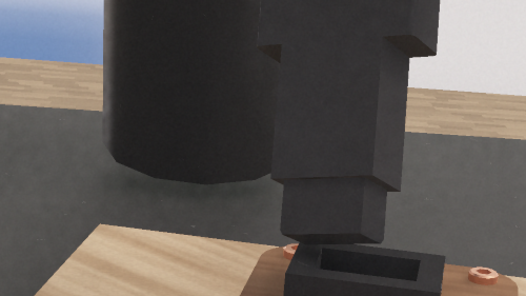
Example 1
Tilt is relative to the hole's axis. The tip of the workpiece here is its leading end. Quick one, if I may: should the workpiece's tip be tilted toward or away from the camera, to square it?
Away
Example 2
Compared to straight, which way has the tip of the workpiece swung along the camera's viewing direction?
Toward the camera
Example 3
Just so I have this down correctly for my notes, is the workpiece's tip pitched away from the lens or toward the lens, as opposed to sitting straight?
Toward
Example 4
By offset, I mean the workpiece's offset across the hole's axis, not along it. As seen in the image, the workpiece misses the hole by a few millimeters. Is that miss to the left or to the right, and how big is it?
To the left, 6 mm
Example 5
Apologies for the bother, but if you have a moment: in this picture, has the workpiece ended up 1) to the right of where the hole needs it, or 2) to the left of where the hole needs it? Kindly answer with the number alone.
2
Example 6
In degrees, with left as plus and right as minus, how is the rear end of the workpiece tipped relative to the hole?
+2°
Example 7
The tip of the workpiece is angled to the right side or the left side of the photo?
It is angled to the right side.
